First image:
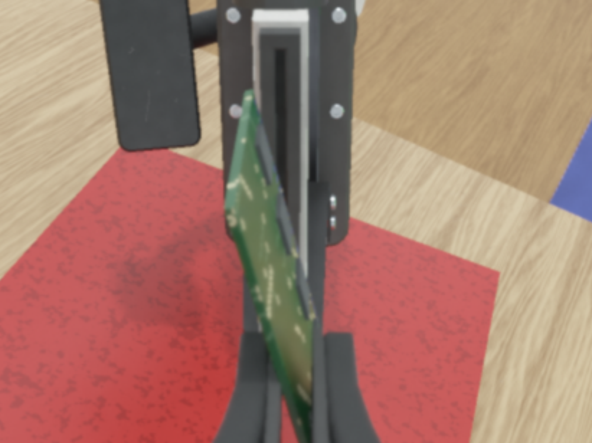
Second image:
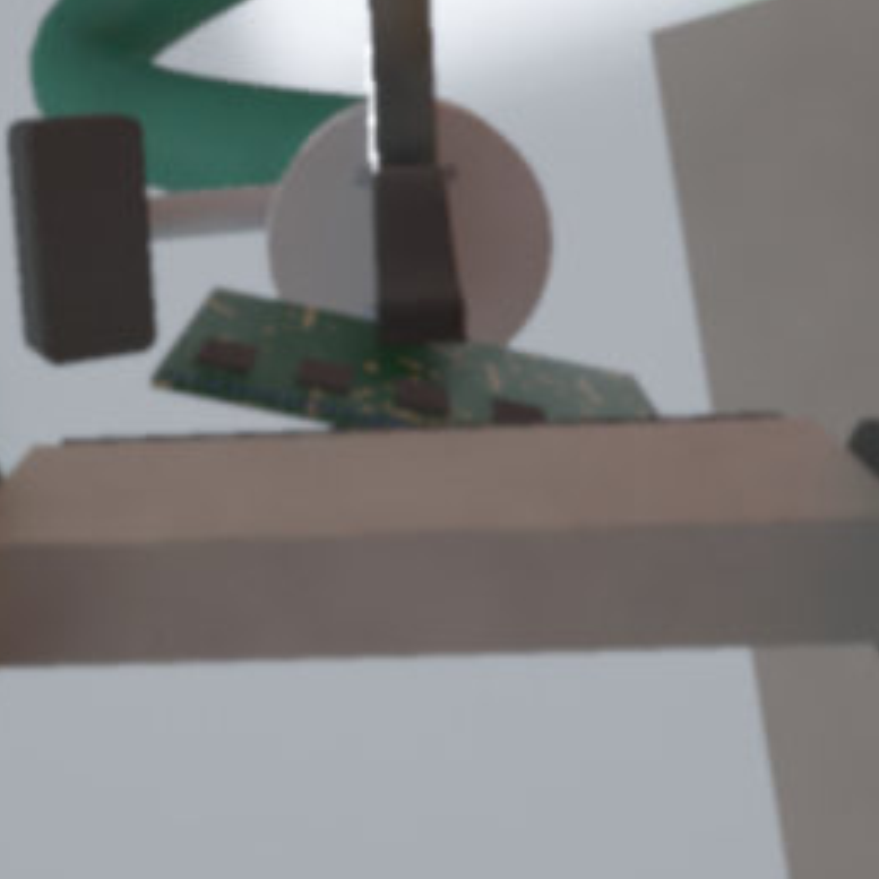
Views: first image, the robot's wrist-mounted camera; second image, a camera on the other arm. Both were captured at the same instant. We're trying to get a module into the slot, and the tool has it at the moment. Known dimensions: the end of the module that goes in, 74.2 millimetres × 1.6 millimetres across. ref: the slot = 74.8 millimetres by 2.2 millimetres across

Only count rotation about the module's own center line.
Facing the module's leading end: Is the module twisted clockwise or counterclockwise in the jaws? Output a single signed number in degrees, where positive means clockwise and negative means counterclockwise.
15

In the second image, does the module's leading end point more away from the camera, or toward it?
toward

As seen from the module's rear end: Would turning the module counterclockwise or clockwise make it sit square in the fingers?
clockwise
